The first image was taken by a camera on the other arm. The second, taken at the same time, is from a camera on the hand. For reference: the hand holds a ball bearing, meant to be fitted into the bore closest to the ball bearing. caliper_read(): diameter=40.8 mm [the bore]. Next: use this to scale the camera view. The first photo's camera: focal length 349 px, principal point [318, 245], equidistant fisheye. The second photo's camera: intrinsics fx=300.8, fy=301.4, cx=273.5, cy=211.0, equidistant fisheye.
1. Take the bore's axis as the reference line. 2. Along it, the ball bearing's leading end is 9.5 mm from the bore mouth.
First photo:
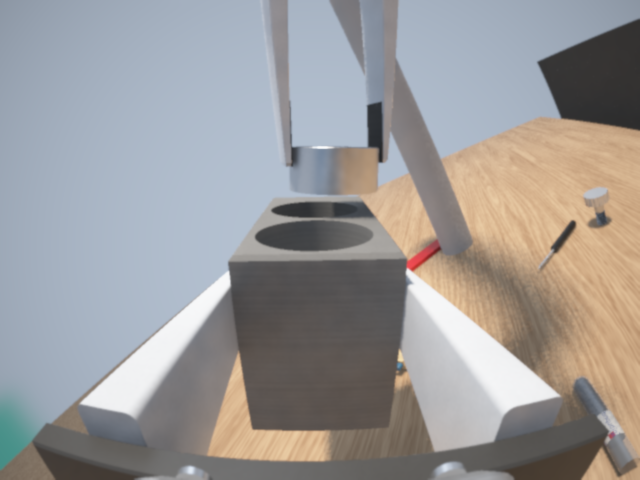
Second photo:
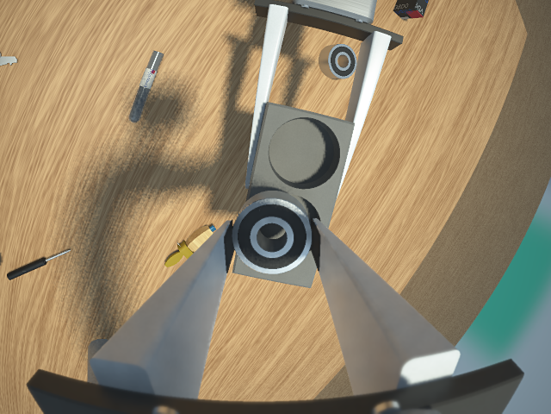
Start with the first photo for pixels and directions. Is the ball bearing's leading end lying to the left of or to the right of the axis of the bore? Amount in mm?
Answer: 8.9 mm right
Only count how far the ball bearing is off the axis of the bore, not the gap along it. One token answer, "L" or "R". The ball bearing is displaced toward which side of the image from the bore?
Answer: R
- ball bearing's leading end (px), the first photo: [333, 188]
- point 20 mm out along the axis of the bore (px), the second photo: [288, 239]
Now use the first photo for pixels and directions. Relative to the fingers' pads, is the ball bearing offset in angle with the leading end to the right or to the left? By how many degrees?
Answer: 2° left
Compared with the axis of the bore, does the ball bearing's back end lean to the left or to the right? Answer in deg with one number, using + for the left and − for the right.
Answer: -1
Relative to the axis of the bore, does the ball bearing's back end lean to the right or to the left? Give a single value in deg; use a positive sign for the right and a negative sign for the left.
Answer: 1
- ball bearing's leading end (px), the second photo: [272, 226]
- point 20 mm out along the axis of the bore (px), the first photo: [313, 166]
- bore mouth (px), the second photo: [286, 228]
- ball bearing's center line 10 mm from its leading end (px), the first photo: [333, 167]
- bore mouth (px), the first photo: [314, 208]
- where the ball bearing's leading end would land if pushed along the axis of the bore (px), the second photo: [273, 221]
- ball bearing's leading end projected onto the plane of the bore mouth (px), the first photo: [333, 209]
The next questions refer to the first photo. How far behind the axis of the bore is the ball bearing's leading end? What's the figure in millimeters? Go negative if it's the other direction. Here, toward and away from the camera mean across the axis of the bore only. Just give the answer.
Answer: -2.1
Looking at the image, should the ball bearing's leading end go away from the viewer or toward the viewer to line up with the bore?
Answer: away
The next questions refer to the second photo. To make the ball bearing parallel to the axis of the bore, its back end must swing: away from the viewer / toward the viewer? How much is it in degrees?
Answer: 0°
